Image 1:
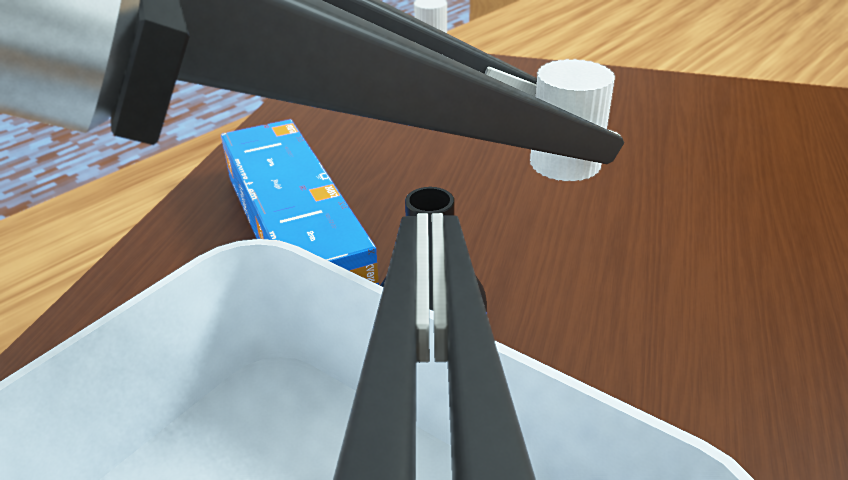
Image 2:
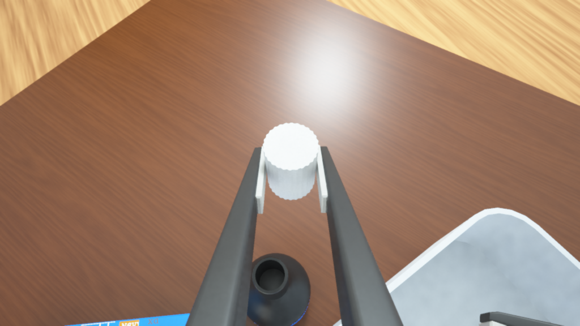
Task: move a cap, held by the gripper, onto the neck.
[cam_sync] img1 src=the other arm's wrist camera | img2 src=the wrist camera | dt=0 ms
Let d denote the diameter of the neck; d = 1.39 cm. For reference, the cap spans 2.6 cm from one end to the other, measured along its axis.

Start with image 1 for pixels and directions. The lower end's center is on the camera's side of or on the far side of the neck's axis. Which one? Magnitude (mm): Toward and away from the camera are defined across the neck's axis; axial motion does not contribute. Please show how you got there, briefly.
Lower end at (565, 162), neck at (429, 199)
Gap along the axis ≈ 8.7 mm
Pushed straight on, it lands at (562, 189)
Its miss has a component of 15.8 px away from the camera
Scale that way ≈ 1.94 px/mm
Offset = 15.8 / 1.94 = 8.1 mm
=> 8.1 mm to the far side
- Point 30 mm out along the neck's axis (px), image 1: (428, 99)
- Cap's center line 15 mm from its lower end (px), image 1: (571, 112)
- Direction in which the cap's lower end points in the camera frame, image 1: [0.01, 0.79, 0.61]
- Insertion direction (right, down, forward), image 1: [0.01, 0.79, 0.61]
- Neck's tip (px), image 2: (270, 274)
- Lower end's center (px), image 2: (291, 178)
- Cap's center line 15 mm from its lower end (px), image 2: (291, 160)
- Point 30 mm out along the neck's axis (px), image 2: (263, 256)
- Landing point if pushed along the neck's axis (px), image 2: (291, 187)
